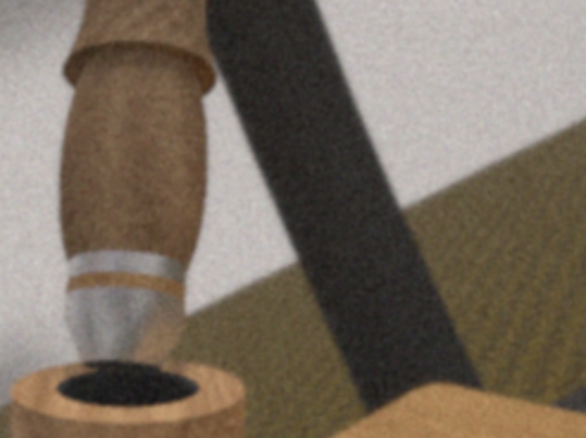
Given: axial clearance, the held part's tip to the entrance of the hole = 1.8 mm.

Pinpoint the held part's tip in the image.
(121, 366)
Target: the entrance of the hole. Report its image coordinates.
(128, 386)
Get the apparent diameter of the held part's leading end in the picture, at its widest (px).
79 px
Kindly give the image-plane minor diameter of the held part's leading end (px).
13 px
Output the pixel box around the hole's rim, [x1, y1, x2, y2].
[60, 369, 195, 406]
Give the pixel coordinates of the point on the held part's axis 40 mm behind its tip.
(142, 33)
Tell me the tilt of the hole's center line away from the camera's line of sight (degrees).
74°
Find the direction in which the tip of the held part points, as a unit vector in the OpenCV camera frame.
[-0.06, 0.95, -0.31]
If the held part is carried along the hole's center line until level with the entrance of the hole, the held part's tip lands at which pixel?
(121, 383)
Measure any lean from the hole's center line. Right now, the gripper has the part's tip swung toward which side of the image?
Left
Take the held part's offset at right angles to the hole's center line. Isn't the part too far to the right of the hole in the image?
No
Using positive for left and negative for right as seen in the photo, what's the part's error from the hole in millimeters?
+0.7 mm
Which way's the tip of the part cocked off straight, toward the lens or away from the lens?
Toward
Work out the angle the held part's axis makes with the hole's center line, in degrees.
24°
